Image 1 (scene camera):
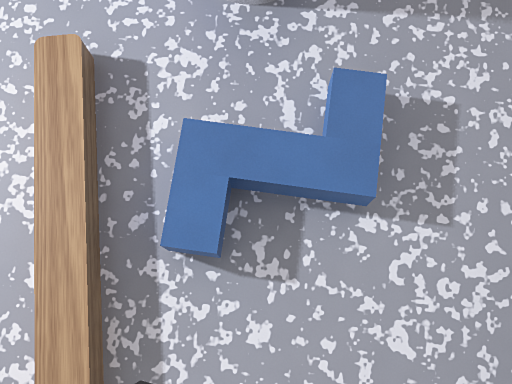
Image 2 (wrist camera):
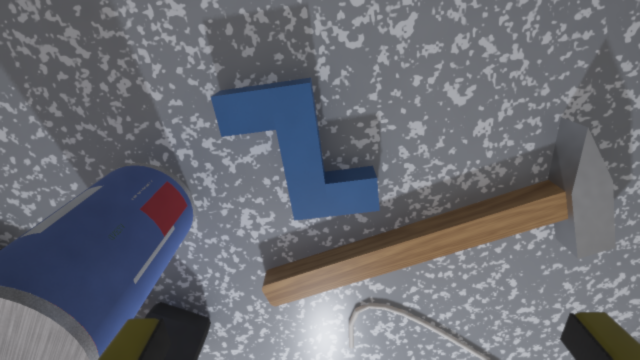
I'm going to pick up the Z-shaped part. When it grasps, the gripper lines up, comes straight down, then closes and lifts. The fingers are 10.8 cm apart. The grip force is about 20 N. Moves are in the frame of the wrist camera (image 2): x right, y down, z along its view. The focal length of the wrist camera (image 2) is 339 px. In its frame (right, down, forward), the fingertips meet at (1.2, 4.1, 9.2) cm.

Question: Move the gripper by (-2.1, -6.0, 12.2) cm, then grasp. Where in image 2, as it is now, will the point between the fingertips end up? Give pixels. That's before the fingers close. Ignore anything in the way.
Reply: (305, 148)

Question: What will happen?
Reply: It's held firmly, and lifts cleanly.

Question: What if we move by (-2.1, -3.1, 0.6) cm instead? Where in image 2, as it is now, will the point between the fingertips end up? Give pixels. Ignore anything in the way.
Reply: (290, 212)
